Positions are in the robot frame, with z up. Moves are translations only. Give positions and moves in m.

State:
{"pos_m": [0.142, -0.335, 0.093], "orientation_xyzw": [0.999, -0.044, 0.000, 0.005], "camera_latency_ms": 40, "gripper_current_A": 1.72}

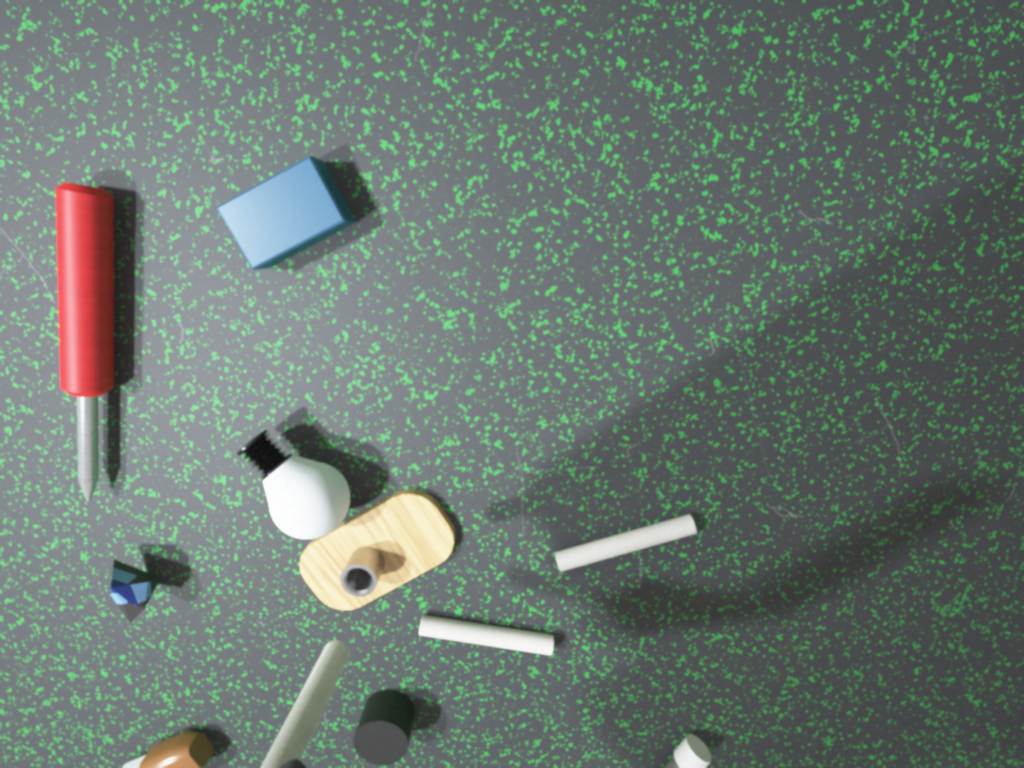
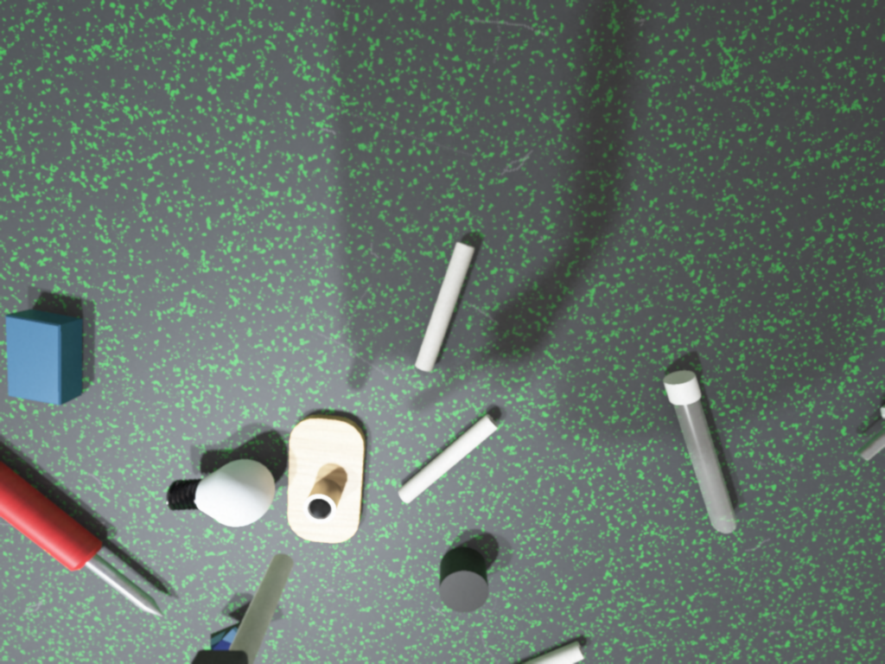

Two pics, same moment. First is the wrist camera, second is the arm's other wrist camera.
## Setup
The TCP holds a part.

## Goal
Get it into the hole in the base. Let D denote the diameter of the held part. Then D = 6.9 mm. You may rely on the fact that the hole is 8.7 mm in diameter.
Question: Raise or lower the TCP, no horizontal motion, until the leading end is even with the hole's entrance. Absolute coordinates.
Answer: [0.142, -0.335, 0.054]
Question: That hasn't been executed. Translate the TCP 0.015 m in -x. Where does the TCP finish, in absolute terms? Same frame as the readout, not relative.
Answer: [0.127, -0.335, 0.093]
